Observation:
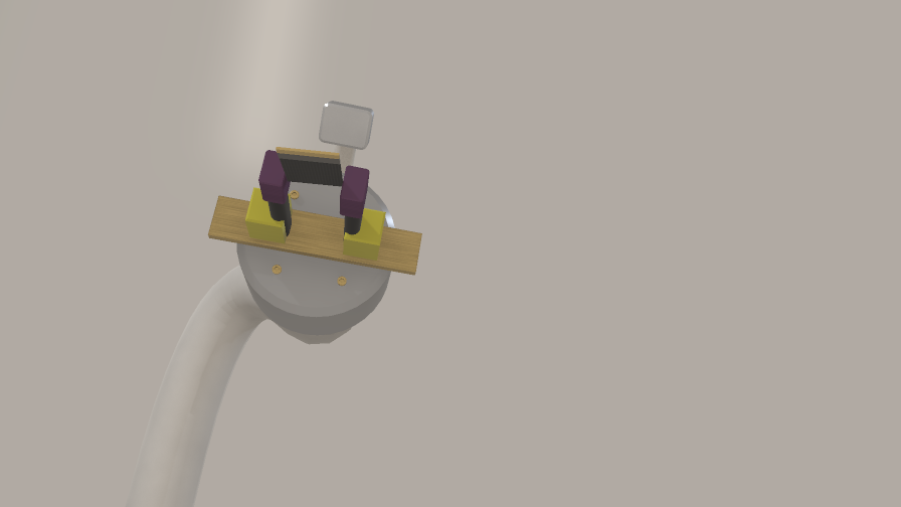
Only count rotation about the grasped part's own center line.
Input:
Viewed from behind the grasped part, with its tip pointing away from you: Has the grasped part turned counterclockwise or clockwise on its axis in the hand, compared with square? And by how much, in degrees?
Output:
5° clockwise
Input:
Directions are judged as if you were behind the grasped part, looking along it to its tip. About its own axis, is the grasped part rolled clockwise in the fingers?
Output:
yes
